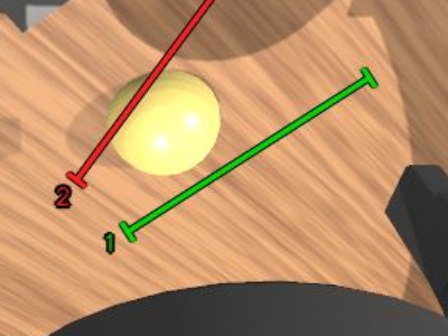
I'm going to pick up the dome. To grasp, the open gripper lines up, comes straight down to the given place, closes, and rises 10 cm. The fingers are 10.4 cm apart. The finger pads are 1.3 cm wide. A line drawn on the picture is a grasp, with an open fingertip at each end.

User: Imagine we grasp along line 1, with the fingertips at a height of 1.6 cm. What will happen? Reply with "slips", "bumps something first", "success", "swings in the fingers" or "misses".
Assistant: misses
